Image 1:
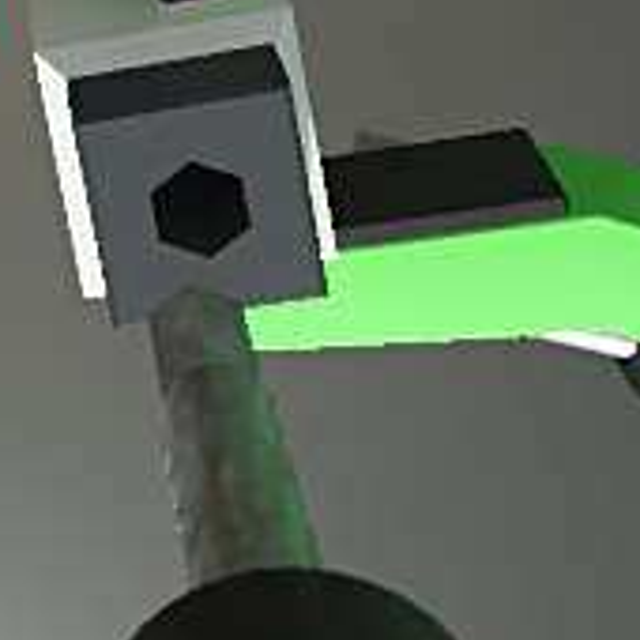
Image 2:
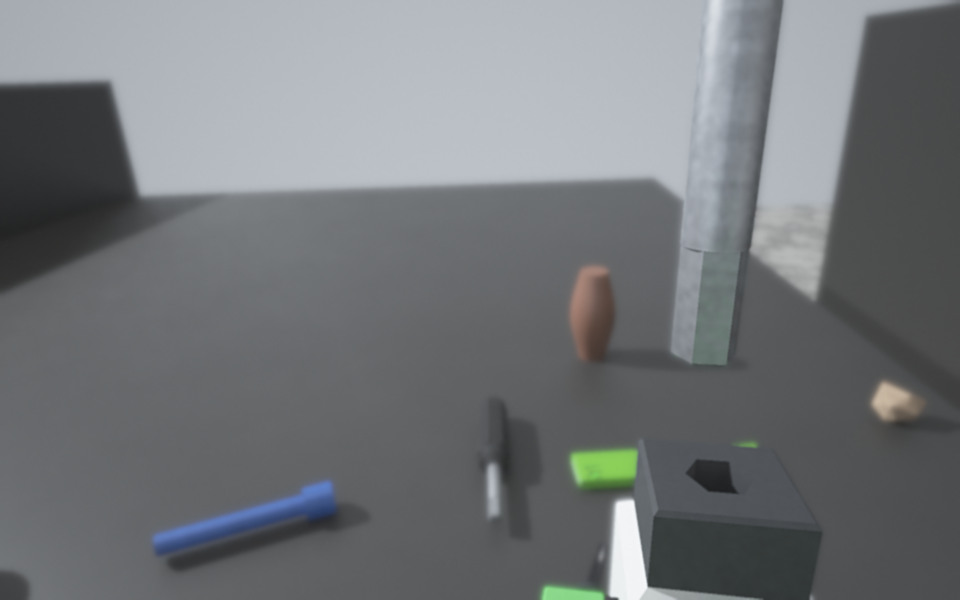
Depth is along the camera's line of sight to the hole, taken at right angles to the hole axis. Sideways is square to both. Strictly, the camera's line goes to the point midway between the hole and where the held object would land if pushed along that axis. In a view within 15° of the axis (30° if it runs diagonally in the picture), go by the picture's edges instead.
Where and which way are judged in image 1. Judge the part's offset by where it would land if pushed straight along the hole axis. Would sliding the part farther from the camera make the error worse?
Yes

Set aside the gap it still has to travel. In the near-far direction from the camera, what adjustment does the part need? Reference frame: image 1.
Move it nearer the camera.

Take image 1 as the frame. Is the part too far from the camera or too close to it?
Too far from the camera, by 2 mm.

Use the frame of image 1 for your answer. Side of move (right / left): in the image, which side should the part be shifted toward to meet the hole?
Right

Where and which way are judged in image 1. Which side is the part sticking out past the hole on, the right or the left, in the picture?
left
